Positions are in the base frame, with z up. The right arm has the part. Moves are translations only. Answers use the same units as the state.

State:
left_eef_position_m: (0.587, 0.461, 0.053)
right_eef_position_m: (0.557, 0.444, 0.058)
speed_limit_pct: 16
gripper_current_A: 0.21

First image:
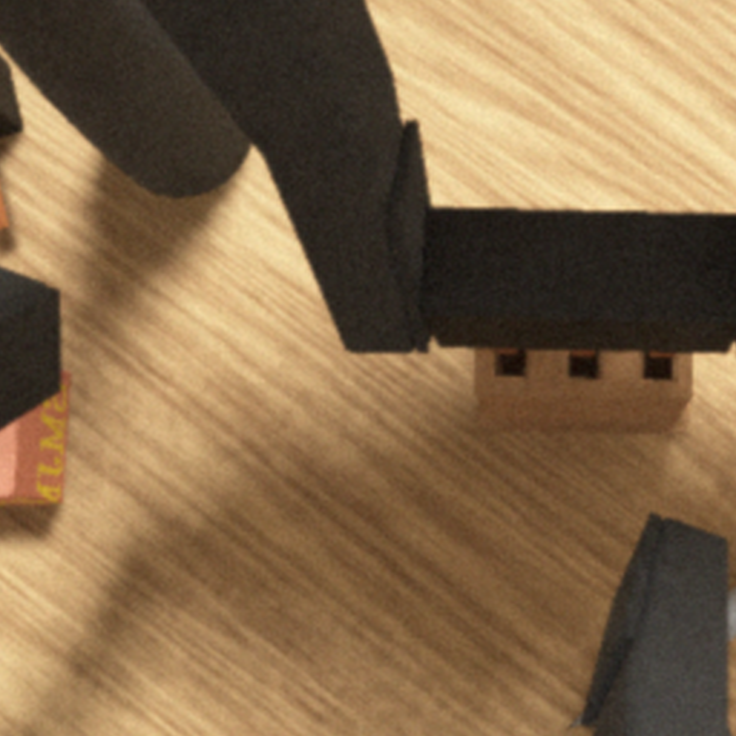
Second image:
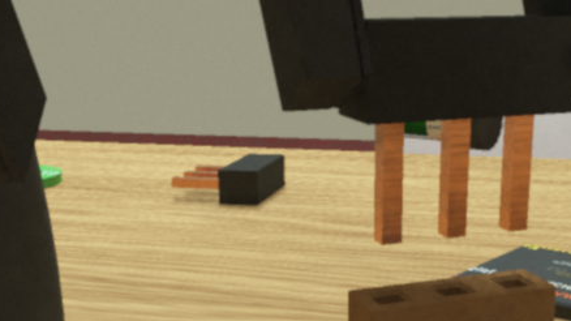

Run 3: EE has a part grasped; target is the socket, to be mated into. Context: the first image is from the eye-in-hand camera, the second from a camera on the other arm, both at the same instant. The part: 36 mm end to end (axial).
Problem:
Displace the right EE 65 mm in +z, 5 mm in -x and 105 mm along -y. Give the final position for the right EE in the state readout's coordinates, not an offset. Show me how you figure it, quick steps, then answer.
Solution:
Now at (0.557, 0.444, 0.058)
Move by (-0.005, -0.105, 0.065)
x: 0.557 - 0.005 = 0.552
y: 0.444 - 0.105 = 0.339
z: 0.058 + 0.065 = 0.123
So: (0.552, 0.339, 0.123)
